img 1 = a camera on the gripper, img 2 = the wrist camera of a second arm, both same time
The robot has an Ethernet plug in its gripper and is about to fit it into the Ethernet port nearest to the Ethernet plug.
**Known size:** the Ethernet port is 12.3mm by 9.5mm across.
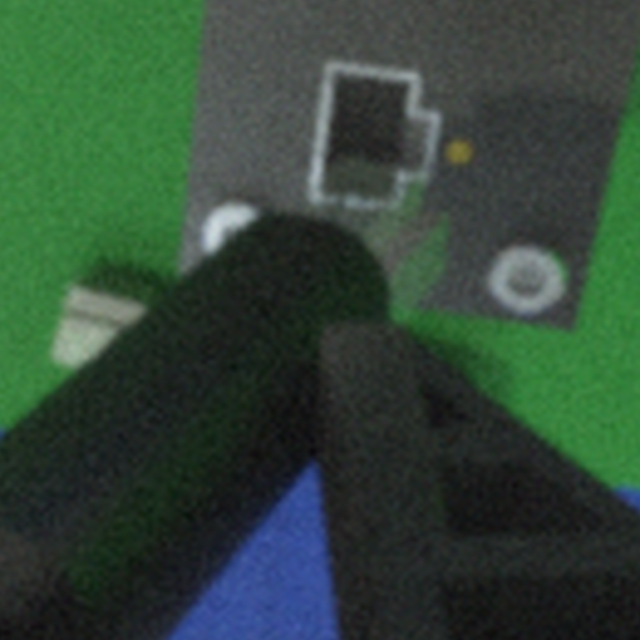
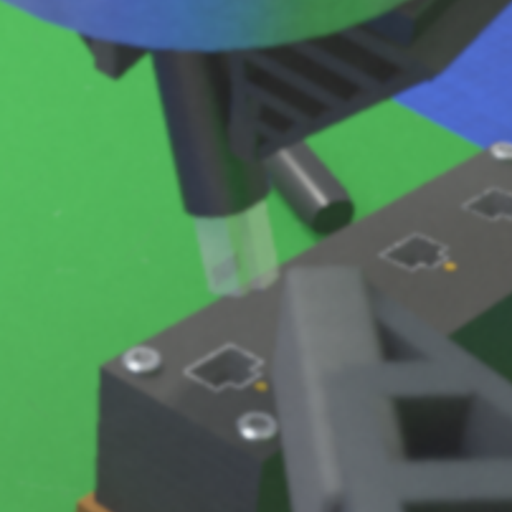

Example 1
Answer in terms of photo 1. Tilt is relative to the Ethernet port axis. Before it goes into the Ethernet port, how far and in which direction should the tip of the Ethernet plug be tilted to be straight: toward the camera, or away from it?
4° away from the camera

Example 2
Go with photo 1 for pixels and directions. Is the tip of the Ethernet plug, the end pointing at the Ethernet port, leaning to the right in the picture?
Yes

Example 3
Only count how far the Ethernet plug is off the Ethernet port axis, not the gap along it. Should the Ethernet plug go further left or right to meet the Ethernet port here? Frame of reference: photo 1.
left

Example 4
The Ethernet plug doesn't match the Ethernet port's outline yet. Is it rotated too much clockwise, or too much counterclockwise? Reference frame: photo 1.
It's rotated too much counterclockwise.

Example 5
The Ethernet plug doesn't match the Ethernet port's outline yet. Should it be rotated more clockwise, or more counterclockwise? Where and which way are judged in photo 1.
It should be rotated more clockwise.
